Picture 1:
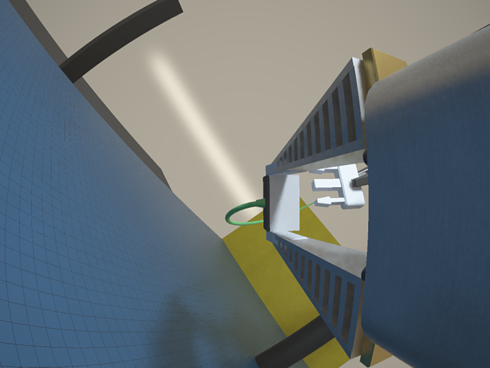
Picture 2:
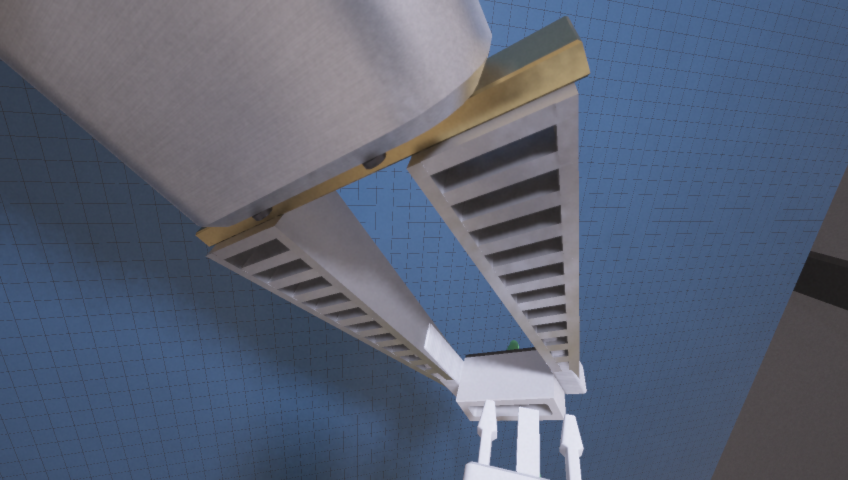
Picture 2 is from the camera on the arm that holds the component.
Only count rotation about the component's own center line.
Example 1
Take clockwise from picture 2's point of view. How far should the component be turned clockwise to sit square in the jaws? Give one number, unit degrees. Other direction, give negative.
-27
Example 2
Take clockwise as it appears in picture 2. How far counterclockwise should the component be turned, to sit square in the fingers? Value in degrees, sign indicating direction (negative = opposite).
27
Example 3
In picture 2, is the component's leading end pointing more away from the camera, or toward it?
Away
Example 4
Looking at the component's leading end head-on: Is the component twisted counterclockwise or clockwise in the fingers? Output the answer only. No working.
Counterclockwise
